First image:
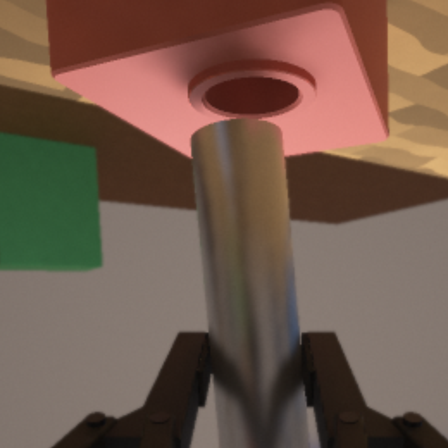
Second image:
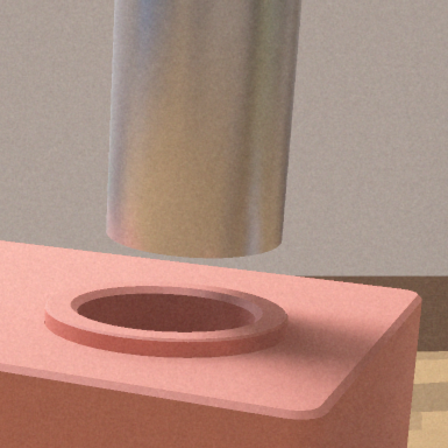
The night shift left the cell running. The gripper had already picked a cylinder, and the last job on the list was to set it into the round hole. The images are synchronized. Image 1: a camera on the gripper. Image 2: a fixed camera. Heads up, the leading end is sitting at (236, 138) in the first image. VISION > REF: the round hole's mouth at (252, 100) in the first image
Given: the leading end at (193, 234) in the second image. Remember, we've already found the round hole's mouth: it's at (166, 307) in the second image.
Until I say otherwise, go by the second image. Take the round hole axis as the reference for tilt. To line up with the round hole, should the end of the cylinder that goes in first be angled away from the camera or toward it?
toward
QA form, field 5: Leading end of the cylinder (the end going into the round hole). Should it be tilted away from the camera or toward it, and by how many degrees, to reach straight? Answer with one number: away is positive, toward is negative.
-4°
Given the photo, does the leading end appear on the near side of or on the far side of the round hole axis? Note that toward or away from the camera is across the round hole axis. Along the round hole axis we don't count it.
far side
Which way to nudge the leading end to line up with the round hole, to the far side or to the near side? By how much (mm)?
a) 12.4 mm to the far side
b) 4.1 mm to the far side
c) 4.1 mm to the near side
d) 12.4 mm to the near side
c
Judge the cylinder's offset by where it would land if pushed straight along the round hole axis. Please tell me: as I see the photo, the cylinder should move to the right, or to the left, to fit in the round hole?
To the left
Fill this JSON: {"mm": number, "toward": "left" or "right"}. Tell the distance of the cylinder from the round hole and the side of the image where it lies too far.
{"mm": 4.0, "toward": "right"}
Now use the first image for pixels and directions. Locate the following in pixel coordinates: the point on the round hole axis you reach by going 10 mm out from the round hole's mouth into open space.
(253, 131)
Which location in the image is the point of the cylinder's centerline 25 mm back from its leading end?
(243, 215)
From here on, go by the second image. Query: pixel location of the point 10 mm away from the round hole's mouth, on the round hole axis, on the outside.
(169, 249)
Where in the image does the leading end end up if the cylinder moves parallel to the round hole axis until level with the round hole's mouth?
(189, 303)
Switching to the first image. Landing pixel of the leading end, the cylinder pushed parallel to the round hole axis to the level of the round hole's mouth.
(234, 100)
